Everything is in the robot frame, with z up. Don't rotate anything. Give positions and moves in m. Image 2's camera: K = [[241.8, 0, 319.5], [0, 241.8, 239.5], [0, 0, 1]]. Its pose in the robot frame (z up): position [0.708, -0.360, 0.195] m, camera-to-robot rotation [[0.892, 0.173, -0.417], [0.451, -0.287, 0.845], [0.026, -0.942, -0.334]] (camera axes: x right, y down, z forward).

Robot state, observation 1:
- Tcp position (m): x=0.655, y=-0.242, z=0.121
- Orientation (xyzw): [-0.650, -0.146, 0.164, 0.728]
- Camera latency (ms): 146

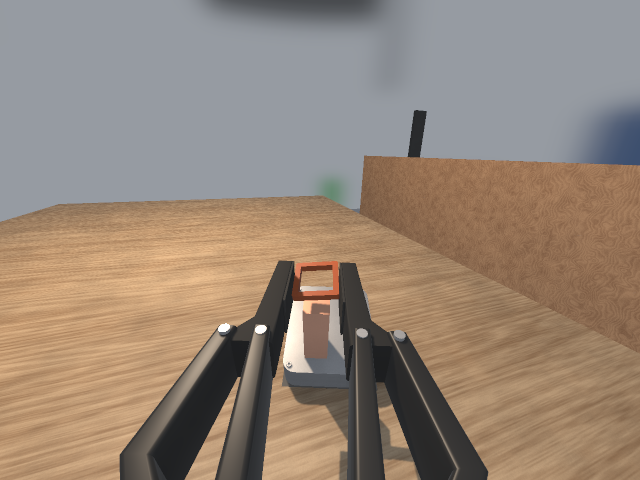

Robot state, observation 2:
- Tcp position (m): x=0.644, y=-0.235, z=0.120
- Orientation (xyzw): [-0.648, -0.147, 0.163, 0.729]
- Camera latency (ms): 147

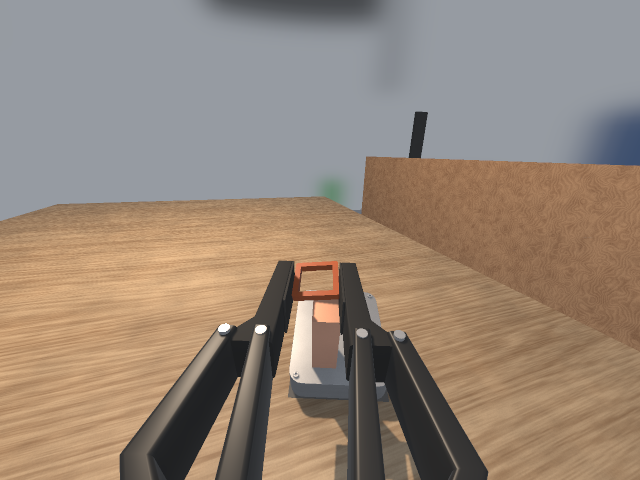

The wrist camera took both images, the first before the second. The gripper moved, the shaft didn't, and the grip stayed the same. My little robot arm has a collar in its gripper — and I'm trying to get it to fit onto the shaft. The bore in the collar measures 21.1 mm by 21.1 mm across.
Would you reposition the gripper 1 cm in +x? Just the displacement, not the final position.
x=0.010, y=0.000, z=0.000
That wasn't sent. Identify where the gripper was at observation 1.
x=0.655, y=-0.242, z=0.121
